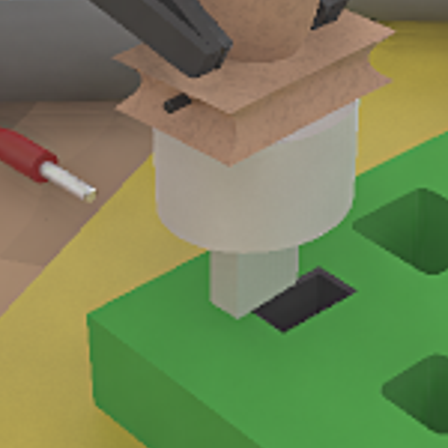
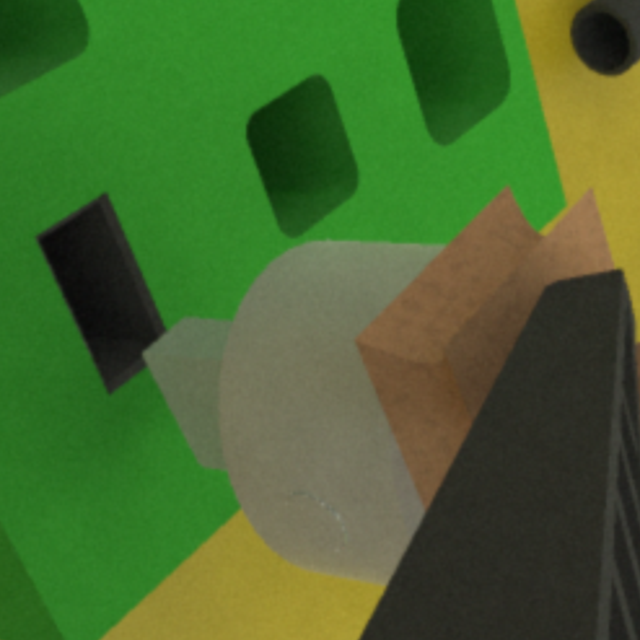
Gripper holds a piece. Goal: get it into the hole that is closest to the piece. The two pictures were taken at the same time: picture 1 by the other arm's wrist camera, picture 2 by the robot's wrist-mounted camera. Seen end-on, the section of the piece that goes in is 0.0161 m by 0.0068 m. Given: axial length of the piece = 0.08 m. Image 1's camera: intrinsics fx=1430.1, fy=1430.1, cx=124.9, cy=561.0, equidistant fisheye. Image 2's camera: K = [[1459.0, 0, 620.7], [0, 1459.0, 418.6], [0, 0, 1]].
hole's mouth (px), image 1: (301, 298)
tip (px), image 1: (254, 293)
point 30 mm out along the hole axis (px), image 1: (307, 167)
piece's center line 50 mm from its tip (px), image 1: (256, 53)
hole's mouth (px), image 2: (107, 294)
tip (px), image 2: (189, 392)
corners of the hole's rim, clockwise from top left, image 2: (43, 240), (104, 201), (166, 343), (111, 385)
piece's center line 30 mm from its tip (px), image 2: (398, 417)
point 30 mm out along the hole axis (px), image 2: (311, 309)
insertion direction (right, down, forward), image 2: [-0.86, -0.09, 0.50]
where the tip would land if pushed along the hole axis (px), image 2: (145, 387)
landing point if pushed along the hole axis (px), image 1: (253, 323)
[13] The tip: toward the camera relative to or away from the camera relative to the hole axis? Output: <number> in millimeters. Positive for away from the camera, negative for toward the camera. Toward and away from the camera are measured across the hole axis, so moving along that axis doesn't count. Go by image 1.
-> -8
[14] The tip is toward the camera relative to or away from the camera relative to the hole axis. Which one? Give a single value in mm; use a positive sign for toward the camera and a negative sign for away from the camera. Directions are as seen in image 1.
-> 8
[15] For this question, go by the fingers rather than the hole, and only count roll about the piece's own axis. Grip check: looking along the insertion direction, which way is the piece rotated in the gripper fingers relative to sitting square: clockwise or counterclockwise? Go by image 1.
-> Counterclockwise
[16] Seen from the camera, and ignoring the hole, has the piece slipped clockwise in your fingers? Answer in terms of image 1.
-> No
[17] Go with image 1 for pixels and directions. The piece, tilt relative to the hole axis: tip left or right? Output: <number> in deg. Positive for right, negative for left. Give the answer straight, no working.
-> 0
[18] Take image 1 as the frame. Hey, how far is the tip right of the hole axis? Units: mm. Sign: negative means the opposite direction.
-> -9
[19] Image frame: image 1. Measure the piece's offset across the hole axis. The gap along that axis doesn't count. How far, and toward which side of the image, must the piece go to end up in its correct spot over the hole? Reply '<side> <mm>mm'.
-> right 9mm
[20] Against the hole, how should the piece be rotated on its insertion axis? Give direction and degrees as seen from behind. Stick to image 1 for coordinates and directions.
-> Clockwise 4°
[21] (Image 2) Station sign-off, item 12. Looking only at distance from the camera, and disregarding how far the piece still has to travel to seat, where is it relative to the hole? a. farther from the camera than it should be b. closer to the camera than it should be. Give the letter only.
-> a
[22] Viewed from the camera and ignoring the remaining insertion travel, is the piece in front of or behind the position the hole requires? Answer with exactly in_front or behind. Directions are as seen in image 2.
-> behind
